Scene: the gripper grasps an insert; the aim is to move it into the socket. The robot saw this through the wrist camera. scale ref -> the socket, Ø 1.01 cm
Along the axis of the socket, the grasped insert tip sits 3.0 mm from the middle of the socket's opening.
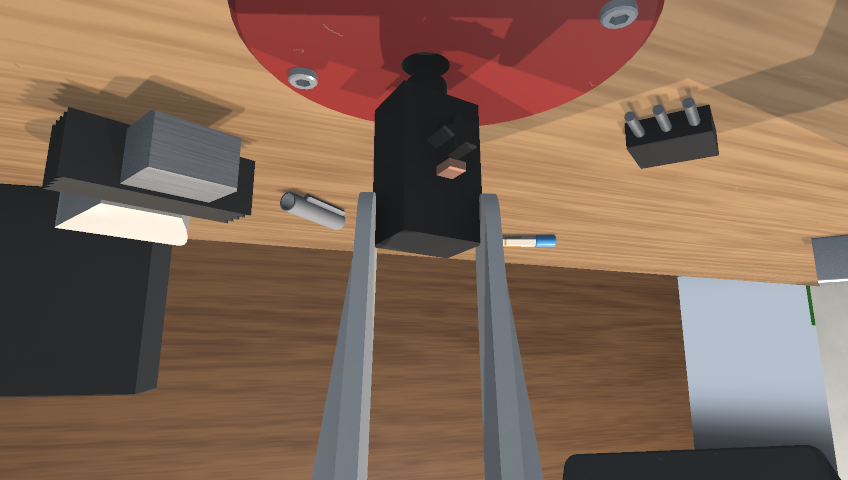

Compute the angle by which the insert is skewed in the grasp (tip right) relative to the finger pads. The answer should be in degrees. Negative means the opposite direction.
-1

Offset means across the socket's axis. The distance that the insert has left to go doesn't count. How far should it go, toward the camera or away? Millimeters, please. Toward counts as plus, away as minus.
+2.1 mm

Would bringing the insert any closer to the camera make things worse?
No

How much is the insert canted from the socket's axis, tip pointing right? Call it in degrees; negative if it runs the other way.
-1

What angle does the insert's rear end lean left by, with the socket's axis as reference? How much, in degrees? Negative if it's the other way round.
-1

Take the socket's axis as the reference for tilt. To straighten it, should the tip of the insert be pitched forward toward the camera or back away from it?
The tip should be pitched forward toward the camera.

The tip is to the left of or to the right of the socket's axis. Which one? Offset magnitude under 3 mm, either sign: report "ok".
ok

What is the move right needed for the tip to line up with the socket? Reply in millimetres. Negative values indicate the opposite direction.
0.0
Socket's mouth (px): (425, 65)
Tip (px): (425, 84)
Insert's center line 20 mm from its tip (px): (426, 171)
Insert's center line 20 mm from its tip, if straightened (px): (425, 174)
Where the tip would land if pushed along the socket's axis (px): (425, 71)
